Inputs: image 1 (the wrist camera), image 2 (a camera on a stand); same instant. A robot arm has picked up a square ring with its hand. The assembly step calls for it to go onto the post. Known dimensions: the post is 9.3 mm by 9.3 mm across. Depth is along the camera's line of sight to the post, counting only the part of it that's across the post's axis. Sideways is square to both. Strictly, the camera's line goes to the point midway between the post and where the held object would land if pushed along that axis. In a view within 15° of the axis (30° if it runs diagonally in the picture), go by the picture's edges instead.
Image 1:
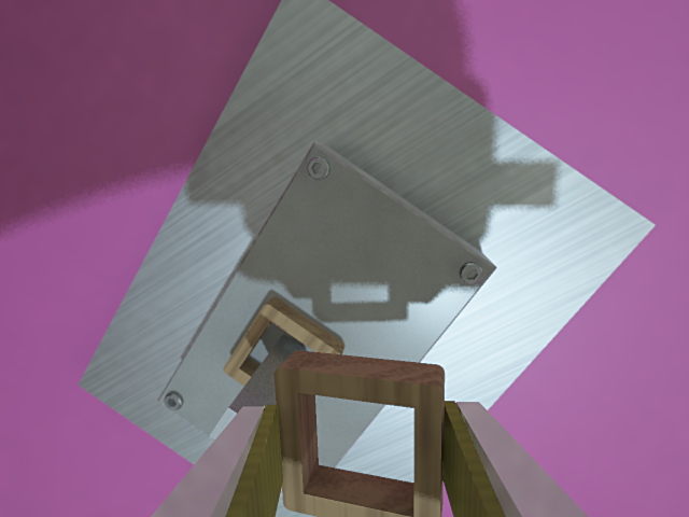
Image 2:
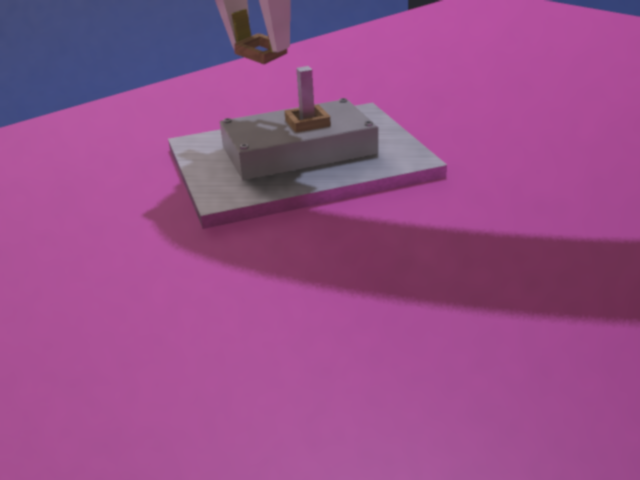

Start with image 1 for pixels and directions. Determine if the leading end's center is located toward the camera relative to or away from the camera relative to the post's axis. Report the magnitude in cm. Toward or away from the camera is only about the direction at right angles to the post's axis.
2.19 cm toward
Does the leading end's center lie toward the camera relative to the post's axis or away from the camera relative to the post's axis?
toward
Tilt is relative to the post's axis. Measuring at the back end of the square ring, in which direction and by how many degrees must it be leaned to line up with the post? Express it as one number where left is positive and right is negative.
-9°
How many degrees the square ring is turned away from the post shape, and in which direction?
36° counterclockwise
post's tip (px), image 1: [235, 433]
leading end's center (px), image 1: [366, 427]
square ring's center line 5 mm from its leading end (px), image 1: [359, 443]
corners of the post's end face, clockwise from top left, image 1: [228, 407], [262, 431], [242, 458], [209, 436]
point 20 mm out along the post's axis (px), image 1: [190, 504]
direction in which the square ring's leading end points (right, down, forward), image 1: [0.29, -0.19, 0.94]
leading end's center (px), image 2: [261, 53]
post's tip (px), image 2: [304, 68]
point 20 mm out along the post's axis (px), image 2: [302, 41]
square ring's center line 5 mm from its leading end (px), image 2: [261, 47]
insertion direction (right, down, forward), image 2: [0.05, 0.85, 0.53]
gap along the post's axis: 0.98 cm
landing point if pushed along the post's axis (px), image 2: [262, 66]
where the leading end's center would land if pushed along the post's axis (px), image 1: [370, 398]
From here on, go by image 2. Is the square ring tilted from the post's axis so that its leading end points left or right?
left
